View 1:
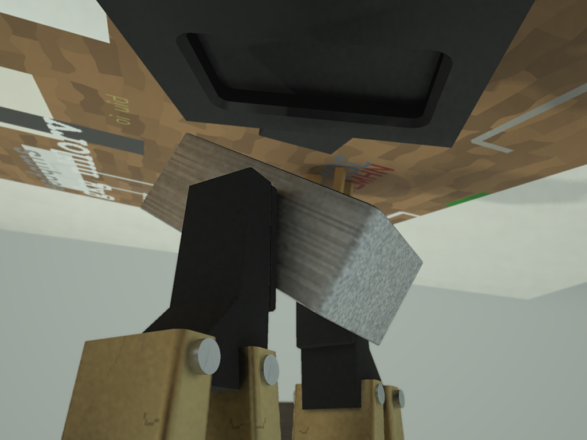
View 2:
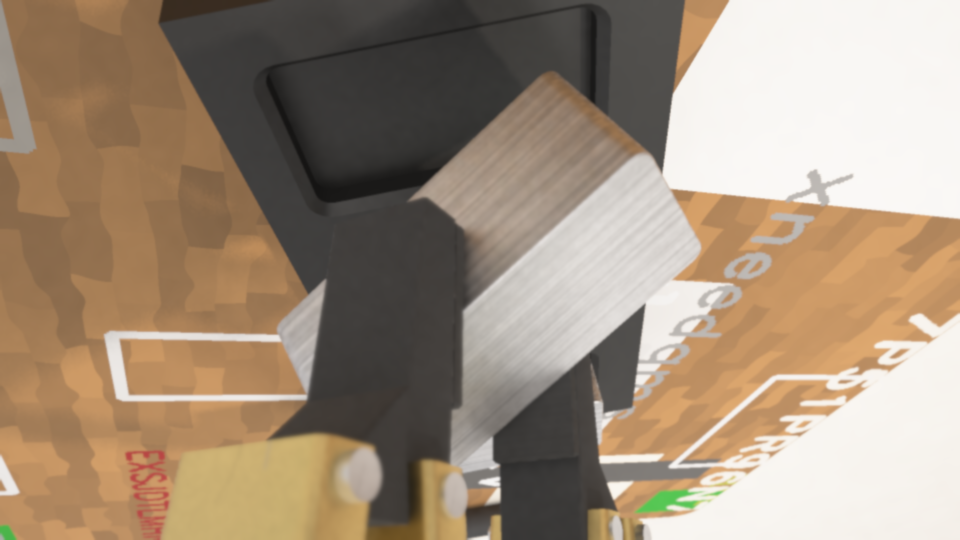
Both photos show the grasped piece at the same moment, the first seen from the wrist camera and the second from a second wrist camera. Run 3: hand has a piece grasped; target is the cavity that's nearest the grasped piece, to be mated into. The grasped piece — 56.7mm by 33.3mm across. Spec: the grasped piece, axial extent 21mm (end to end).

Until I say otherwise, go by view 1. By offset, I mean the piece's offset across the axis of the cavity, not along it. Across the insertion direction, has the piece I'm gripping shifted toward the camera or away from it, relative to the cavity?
It has shifted toward the camera.
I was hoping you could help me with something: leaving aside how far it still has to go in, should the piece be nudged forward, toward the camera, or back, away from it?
back
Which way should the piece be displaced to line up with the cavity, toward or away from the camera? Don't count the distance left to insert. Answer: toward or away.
away
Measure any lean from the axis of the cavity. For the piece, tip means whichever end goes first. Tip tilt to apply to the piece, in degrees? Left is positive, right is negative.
+20.6°
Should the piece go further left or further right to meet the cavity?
left
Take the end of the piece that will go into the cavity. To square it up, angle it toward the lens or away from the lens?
Away from the lens
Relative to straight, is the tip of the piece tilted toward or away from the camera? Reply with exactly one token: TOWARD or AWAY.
TOWARD
